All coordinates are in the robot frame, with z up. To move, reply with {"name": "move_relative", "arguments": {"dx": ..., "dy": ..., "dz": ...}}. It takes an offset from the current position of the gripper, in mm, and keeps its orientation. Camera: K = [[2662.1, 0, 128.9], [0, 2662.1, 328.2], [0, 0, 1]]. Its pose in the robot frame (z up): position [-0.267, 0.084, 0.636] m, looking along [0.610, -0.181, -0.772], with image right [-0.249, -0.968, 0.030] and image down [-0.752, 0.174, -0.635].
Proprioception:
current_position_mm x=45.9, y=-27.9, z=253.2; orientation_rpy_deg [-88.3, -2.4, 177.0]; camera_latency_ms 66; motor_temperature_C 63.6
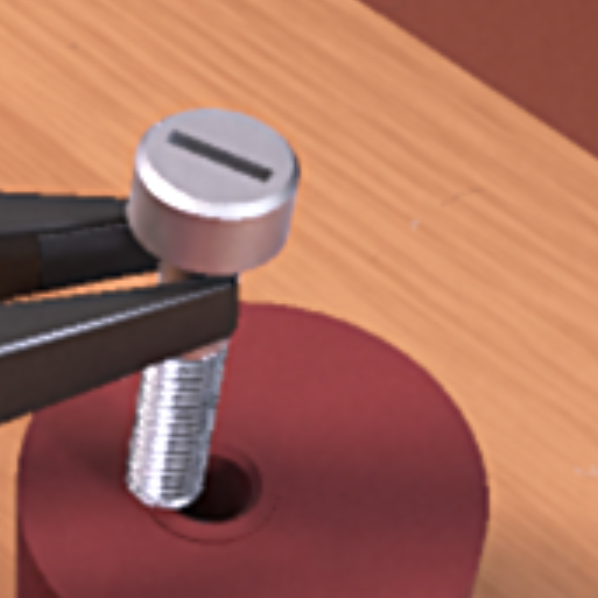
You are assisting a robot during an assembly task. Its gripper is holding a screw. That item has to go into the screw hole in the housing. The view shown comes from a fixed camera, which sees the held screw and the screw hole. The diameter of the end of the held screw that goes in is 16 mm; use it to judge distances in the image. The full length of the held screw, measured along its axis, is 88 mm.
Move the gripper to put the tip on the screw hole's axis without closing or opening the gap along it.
{"name": "move_relative", "arguments": {"dx": -1.5, "dy": -9.6, "dz": 0.0}}
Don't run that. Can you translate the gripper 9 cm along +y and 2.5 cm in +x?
{"name": "move_relative", "arguments": {"dx": 25.0, "dy": 90.0, "dz": 0.0}}
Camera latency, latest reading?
66 ms
